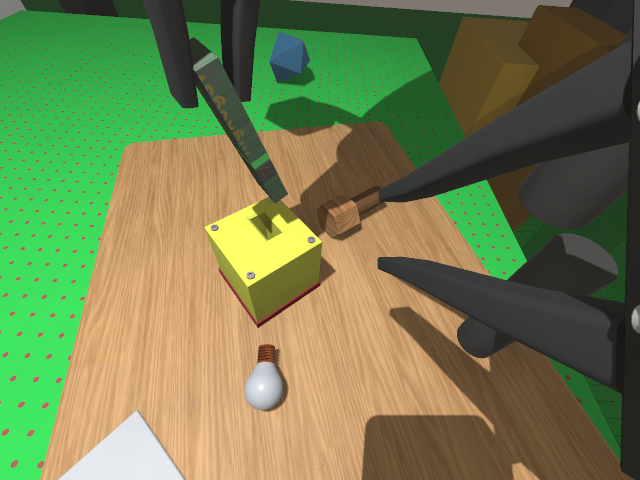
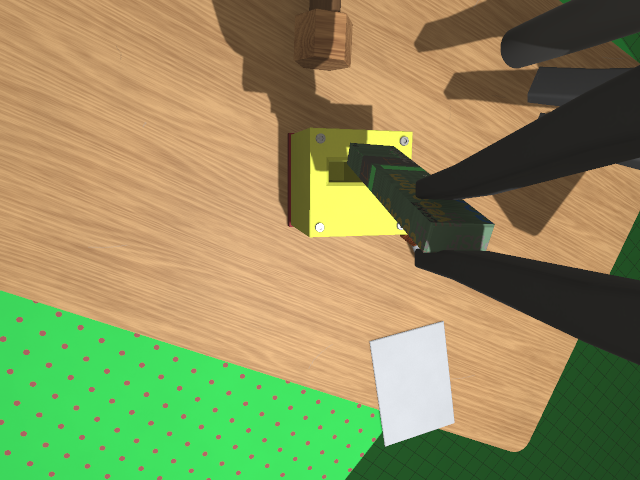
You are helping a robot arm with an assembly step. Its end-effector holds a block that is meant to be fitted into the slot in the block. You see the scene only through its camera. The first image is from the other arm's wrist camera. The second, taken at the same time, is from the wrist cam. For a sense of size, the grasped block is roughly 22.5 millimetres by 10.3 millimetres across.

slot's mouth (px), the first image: x=265, y=224
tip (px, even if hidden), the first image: x=273, y=189
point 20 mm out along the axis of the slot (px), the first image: x=262, y=204
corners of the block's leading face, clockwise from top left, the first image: x=259, y=184, x=270, y=176, x=286, y=194, x=276, y=202
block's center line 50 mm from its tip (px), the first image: x=239, y=130
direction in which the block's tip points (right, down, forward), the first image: [0.21, 0.45, 0.87]
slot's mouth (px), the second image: x=350, y=171
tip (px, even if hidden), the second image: x=369, y=154
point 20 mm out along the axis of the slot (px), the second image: x=363, y=172
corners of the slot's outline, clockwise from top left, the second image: x=329, y=160, x=371, y=160, x=370, y=182, x=329, y=182
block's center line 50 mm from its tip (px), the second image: x=410, y=192
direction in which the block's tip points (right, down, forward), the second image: [-0.23, -0.46, 0.86]
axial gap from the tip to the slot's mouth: 28.7 mm
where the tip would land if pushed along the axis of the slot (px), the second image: x=351, y=155
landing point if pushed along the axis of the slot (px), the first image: x=275, y=219

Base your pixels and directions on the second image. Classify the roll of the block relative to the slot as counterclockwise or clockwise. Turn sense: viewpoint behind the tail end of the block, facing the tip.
clockwise

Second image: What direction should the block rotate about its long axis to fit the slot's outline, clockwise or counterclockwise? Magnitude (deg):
counterclockwise, 2°

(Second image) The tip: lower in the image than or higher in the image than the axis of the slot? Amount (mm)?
higher, 8.6 mm

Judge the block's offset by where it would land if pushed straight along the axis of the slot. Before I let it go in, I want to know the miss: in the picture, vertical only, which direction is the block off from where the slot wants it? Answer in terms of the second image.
Up

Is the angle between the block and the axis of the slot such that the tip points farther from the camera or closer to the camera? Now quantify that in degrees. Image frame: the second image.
farther, 2°

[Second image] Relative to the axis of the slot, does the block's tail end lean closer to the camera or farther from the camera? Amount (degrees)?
closer, 2°

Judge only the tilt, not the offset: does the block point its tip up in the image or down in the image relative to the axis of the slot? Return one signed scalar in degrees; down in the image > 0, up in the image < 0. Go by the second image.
-18

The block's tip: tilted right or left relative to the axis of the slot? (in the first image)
right

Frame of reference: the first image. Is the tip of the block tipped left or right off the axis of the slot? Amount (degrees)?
right, 17°
